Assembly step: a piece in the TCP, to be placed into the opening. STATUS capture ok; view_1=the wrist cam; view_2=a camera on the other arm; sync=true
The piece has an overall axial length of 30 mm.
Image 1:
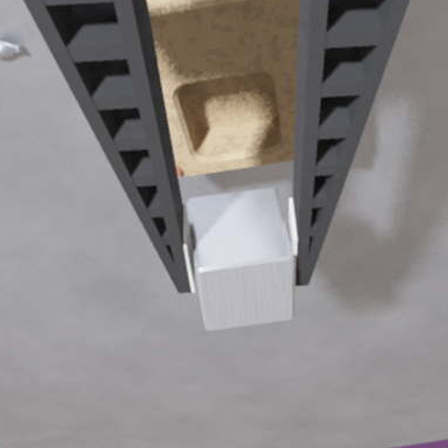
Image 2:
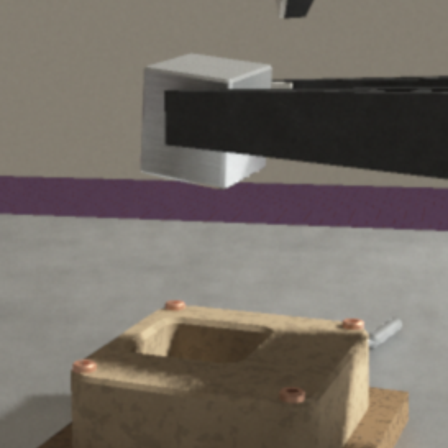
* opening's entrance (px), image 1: [231, 120]
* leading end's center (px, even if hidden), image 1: [234, 225]
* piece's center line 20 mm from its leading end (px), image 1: [243, 271]
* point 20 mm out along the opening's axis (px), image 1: [234, 161]
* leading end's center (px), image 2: [203, 170]
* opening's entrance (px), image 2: [200, 338]
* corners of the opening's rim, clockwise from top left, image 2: [123, 348], [169, 317], [272, 328], [235, 362]
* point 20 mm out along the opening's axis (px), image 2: [199, 270]
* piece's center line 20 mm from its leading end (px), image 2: [207, 101]
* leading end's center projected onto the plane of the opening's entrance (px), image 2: [206, 338]
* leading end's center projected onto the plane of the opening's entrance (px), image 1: [228, 117]

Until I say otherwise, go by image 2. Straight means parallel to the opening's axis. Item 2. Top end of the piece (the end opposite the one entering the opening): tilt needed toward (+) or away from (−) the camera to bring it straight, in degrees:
-8°

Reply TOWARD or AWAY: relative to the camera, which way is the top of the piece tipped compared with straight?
TOWARD

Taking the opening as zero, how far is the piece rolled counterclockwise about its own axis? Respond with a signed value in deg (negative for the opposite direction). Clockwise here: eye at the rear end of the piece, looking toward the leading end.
-7

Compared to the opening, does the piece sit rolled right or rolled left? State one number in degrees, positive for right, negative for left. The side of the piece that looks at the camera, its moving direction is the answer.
-7

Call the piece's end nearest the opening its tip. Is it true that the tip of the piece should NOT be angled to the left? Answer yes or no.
yes

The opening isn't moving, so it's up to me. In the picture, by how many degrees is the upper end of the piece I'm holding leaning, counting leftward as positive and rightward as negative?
-4°

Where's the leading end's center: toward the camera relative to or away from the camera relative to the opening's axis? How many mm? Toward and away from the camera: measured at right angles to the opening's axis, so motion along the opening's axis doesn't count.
0.2 mm away
